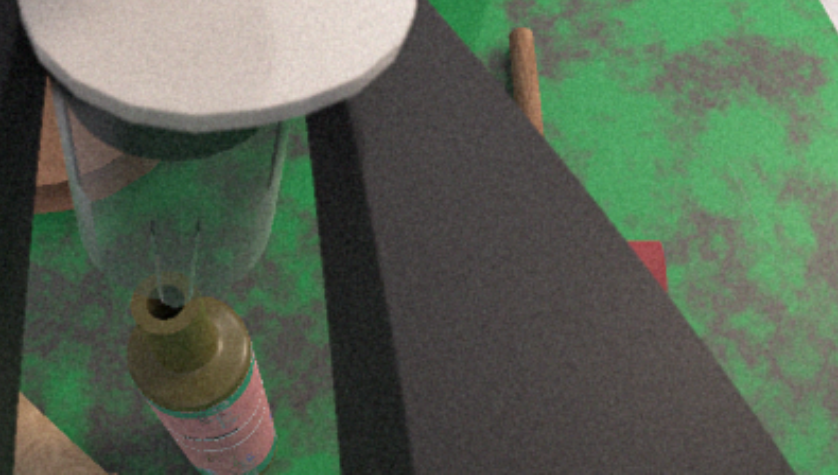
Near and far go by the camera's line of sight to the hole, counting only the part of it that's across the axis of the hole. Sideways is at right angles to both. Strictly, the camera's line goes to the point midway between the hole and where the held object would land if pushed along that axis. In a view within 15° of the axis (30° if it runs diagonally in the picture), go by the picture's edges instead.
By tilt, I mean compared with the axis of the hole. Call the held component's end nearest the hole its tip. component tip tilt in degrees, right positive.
-9
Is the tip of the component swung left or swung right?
It's swung left.
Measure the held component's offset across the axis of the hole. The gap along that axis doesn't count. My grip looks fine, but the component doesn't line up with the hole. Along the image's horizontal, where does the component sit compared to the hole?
To the right of it.
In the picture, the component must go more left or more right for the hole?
More left
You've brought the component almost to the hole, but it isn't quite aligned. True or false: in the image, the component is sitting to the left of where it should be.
False
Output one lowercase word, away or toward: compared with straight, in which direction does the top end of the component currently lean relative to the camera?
toward
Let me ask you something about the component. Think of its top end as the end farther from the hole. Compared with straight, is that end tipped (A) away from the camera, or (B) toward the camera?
B
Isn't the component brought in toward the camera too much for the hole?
Yes
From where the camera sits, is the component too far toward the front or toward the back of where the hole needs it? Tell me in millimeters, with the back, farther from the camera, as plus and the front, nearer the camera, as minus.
-12.8 mm
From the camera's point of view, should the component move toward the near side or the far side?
Toward the far side.
